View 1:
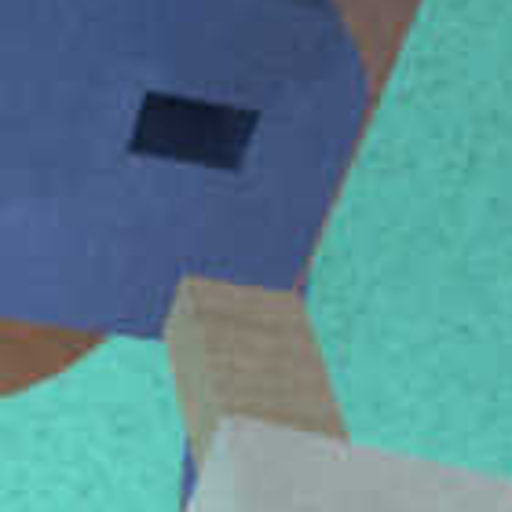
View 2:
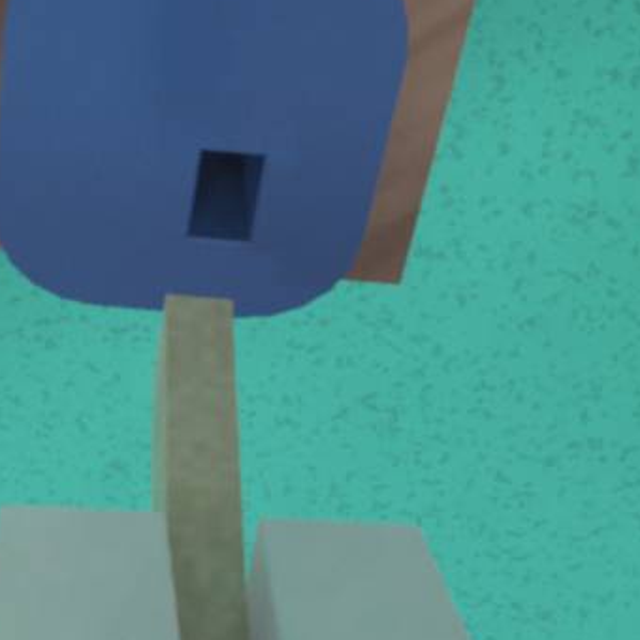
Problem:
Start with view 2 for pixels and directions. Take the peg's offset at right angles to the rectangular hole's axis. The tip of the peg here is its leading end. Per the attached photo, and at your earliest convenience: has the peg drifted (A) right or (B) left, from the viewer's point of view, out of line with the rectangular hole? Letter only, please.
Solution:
B
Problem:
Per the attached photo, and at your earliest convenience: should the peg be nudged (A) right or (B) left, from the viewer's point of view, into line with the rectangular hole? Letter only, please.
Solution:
A
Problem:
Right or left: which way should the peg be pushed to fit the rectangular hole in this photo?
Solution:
It should be pushed to the right.
